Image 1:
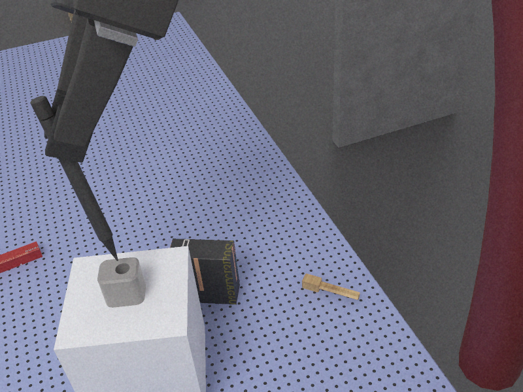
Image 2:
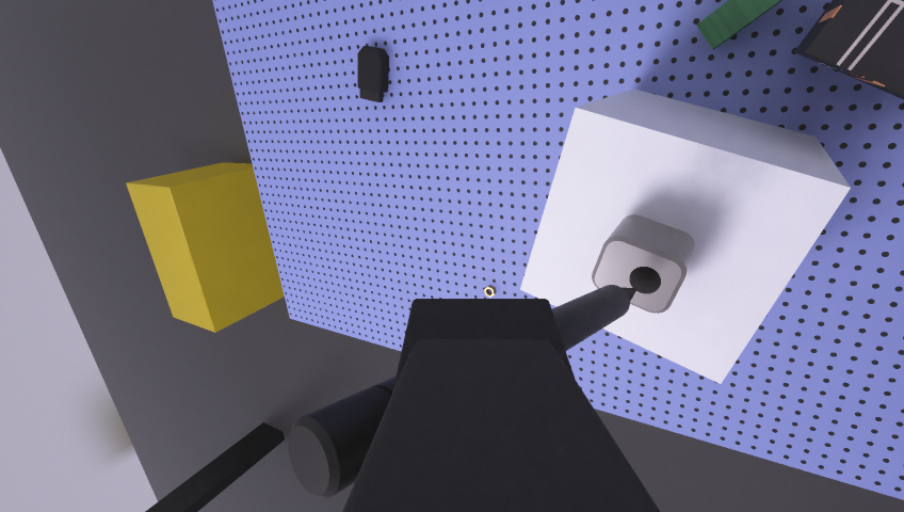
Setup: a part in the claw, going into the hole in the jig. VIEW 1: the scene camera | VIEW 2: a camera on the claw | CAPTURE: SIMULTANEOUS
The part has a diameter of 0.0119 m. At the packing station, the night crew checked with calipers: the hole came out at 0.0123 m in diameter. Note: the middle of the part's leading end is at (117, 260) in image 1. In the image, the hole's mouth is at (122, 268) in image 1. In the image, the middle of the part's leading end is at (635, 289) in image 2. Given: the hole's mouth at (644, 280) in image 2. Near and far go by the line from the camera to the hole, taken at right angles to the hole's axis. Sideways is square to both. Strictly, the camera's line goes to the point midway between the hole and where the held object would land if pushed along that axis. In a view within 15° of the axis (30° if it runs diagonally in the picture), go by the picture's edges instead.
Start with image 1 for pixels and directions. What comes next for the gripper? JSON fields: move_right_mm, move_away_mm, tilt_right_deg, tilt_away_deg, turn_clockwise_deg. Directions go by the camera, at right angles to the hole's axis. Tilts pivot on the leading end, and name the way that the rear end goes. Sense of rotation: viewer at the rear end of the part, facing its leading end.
{"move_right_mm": 1.8, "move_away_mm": -0.2, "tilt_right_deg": 7, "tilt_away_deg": -14, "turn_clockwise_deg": 0}
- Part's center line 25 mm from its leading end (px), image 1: (105, 236)
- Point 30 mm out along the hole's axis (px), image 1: (114, 243)
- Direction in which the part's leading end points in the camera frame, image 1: [0.26, 0.83, 0.49]
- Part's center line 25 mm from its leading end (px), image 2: (612, 301)
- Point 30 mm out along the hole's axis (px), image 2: (629, 313)
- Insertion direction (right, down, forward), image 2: [0.51, -0.36, 0.78]
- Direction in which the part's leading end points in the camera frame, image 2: [0.62, -0.11, 0.78]
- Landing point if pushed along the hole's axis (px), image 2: (640, 279)
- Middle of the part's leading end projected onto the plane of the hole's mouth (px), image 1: (120, 269)
